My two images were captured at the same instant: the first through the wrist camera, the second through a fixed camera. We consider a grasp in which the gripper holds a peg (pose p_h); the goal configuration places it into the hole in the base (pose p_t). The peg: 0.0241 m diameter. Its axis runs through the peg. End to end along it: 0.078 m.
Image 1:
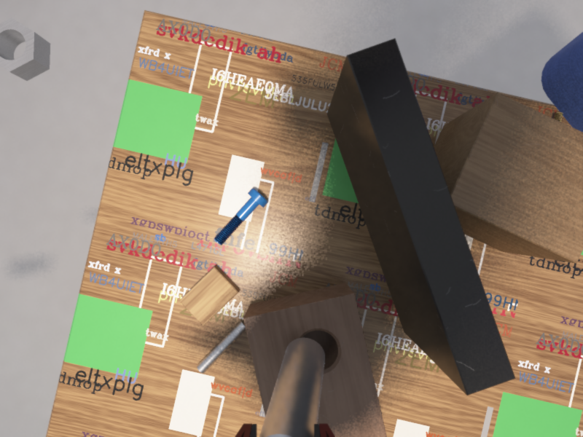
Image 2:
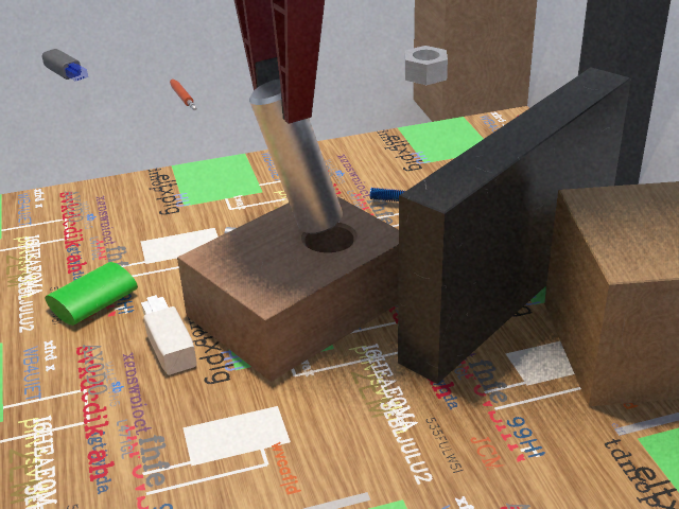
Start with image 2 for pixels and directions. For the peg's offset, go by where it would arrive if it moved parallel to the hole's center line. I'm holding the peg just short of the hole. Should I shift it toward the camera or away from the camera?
I should shift it toward the camera.

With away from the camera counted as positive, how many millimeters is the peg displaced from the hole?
7.1 mm

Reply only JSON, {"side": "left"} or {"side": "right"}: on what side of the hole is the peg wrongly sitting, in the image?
{"side": "left"}

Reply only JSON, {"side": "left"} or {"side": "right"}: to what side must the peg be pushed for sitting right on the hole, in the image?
{"side": "right"}

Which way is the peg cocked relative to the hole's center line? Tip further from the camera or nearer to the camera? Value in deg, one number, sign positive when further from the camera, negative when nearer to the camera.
-2

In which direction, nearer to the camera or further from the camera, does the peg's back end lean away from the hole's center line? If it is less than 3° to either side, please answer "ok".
ok

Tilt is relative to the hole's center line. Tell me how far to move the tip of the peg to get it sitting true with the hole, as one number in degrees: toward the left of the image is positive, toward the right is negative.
15°

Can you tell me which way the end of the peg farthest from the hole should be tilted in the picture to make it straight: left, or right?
Right
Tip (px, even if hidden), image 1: (305, 353)
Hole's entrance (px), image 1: (318, 351)
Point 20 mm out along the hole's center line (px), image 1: (320, 364)
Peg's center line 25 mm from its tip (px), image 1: (300, 380)
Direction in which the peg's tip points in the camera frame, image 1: [0.16, -0.22, 0.96]
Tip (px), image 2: (321, 222)
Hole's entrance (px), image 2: (329, 236)
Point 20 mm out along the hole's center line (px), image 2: (327, 203)
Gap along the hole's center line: 4.3 mm
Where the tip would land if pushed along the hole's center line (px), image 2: (322, 229)
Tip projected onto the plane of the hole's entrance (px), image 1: (305, 351)

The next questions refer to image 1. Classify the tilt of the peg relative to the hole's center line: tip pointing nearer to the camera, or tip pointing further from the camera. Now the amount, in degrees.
11° nearer
